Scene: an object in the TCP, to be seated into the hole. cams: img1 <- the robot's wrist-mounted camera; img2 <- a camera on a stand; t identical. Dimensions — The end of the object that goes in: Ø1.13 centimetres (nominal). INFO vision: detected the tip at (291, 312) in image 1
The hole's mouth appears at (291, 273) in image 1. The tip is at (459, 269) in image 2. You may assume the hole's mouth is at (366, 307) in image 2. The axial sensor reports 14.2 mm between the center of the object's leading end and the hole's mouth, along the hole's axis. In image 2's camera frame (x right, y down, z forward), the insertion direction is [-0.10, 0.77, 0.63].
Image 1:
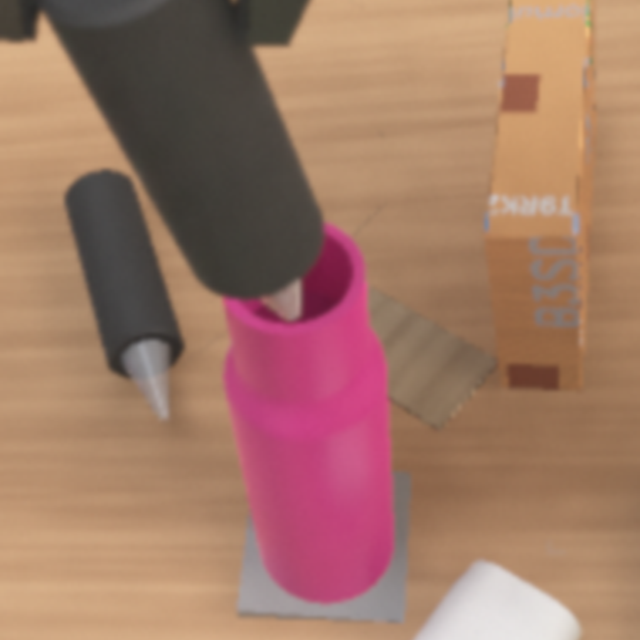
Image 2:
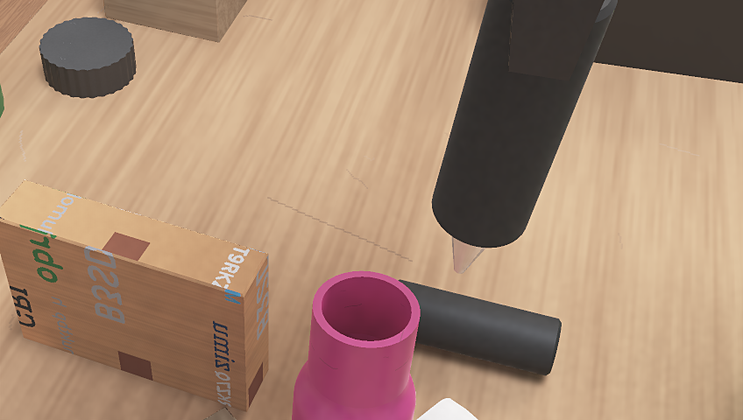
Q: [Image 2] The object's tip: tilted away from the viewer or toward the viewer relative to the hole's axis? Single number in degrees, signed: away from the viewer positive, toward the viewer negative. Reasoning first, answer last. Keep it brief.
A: If it were straight, the object would be seen about 48° from end-on
It's seen about 39° from end-on
Its rear end leans 48 - 39 = 9° toward the viewer, so its tip points away from the viewer
=> 9

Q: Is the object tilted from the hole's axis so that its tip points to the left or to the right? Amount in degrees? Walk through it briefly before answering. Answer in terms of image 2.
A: Tip at (459, 269)
50 mm back along its center line: (521, 87)
If it were straight, that would be at (504, 53)
The difference has a component of 20.6 px to the right
At about 6.03 px/mm, that's 20.6 / 6.03 = 3.4 mm
Its rear end leans asin(3.4 / 50) = 4° that way, so its tip points to the left
=> 4° left
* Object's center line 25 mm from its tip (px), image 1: (242, 212)
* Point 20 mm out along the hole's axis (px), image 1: (280, 190)
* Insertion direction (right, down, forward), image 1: [0.13, 0.60, 0.79]
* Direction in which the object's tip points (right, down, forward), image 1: [0.30, 0.53, 0.80]
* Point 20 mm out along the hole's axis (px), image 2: (376, 236)
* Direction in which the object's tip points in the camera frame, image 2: [-0.14, 0.64, 0.76]
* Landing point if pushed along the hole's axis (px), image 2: (449, 318)
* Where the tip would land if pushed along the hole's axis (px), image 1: (299, 368)

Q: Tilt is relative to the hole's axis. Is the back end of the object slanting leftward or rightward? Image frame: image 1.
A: It slants leftward.

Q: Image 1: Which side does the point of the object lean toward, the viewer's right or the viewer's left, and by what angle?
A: The viewer's right, 10°
